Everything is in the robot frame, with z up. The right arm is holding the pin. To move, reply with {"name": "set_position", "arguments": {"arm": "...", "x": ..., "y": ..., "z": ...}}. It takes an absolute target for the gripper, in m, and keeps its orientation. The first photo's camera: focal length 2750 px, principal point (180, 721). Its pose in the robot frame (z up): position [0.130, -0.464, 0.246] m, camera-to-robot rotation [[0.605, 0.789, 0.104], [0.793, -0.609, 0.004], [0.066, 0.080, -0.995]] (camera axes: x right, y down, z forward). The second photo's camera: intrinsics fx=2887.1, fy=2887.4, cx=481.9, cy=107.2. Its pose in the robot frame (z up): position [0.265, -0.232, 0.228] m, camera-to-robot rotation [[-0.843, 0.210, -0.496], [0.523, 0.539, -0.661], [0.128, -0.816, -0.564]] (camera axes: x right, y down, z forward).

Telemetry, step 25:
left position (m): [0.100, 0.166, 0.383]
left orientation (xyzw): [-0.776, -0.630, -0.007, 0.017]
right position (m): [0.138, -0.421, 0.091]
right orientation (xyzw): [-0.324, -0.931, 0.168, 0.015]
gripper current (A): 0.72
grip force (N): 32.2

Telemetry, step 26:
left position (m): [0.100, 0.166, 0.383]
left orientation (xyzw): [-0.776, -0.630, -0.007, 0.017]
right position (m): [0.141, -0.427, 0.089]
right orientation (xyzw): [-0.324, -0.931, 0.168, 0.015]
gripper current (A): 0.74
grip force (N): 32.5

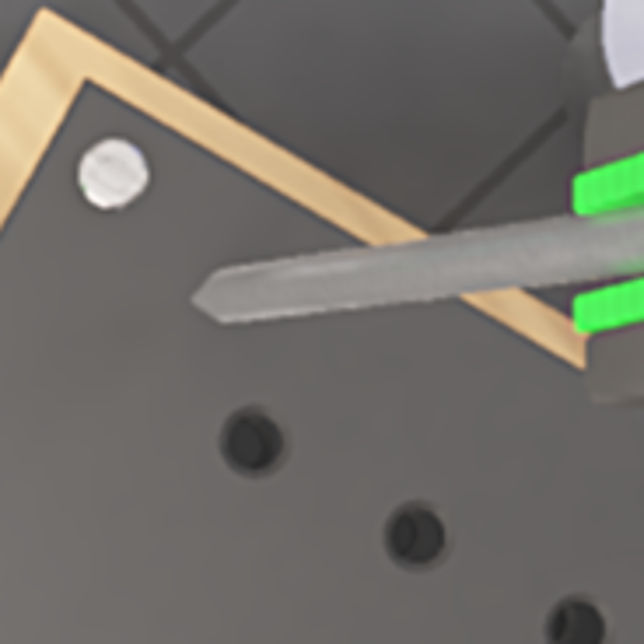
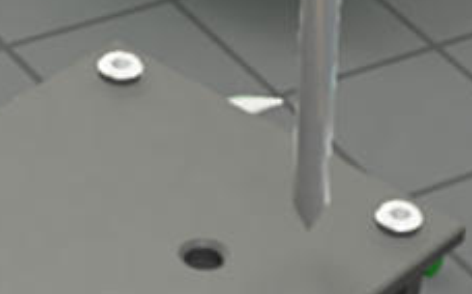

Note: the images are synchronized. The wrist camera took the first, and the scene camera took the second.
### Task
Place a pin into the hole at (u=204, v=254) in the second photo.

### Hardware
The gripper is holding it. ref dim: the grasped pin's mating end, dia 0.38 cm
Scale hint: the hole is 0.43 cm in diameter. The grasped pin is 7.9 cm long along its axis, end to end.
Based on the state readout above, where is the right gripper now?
[0.141, -0.427, 0.089]
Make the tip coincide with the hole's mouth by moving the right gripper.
{"name": "set_position", "arguments": {"arm": "right", "x": 0.152, "y": -0.430, "z": 0.087}}
